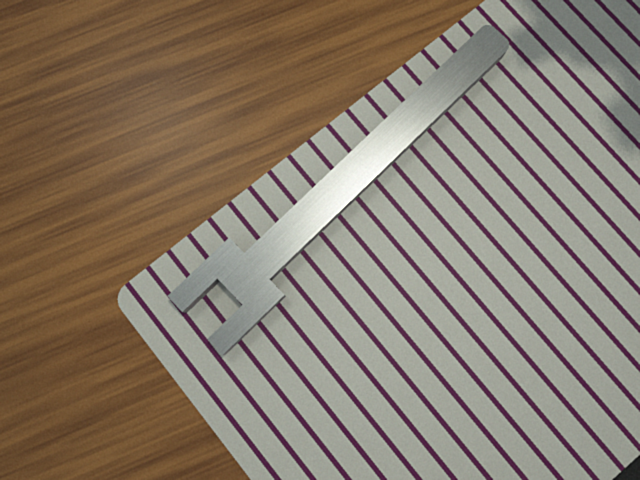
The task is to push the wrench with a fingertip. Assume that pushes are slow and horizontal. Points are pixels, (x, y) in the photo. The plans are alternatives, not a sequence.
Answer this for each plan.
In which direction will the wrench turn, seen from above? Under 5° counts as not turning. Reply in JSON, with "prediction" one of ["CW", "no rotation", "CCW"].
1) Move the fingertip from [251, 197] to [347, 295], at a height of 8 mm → {"prediction": "CCW"}
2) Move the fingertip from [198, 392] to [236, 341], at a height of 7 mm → {"prediction": "no rotation"}
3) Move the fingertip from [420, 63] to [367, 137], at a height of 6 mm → {"prediction": "no rotation"}
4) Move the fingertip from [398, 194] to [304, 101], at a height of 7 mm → {"prediction": "CCW"}
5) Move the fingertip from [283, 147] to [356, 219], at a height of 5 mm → {"prediction": "CCW"}
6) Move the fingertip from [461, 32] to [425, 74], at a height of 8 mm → {"prediction": "no rotation"}
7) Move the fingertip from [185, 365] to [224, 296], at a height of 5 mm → {"prediction": "no rotation"}
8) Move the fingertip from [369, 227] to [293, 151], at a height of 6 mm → {"prediction": "CW"}
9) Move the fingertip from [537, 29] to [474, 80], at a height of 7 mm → {"prediction": "no rotation"}
